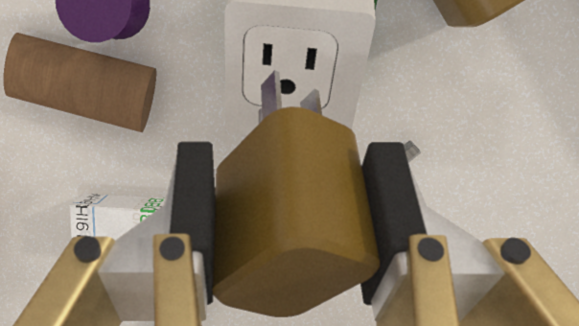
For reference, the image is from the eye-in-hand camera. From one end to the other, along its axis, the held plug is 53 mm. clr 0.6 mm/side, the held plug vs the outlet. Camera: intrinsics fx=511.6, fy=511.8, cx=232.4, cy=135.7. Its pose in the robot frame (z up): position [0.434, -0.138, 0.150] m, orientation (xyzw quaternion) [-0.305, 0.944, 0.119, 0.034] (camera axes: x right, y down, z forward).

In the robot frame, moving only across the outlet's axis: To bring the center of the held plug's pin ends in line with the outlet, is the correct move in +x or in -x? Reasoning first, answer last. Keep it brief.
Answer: Move right ≈ 1.3 mm, along [-0.89, -0.46, -0.02]
Move away from the camera ≈ 3.1 mm, along [-0.38, 0.77, -0.51]
x: 1.3 × -0.89 + 3.1 × -0.38 = -2.3 mm
Answer: -x
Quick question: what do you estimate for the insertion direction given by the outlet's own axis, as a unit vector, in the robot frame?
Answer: [0.26, -0.45, -0.86]
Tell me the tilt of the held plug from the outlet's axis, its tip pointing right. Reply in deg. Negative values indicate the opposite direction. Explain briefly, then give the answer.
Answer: Tip at (278, 98)
50 mm back along its center line: (291, 272)
If it were straight, that would be at (253, 254)
The difference has a component of 40.5 px right
At about 4.95 px/mm, that's 40.5 / 4.95 = 8.2 mm
Its tail end leans asin(8.2 / 50) = 9° that way, so its tip points left
Answer: -9
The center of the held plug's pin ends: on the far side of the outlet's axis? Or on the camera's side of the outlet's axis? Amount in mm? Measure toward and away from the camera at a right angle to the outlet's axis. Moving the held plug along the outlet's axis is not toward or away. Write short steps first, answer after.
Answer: Tip at (278, 98), outlet at (287, 71)
Gap along the axis ≈ 17.2 mm
Pushed straight in, it lands at (284, 61)
Its miss has a component of 8.7 px towards the camera
Scale that way ≈ 2.79 px/mm
Offset = 8.7 / 2.79 = 3.1 mm
Answer: 3.1 mm to the camera's side
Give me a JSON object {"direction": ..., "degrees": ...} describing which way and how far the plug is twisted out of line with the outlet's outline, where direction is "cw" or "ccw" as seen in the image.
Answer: {"direction": "cw", "degrees": 31}
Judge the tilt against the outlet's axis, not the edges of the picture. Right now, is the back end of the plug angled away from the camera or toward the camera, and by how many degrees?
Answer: Away from the camera, 7 degrees
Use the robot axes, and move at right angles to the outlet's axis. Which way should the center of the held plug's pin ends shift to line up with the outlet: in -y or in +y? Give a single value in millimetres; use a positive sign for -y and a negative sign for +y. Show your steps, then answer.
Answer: Move right ≈ 1.3 mm, along [-0.89, -0.46, -0.02]
Move away from the camera ≈ 3.1 mm, along [-0.38, 0.77, -0.51]
y: 1.3 × -0.46 + 3.1 × 0.77 = 1.8 mm
Answer: -1.8
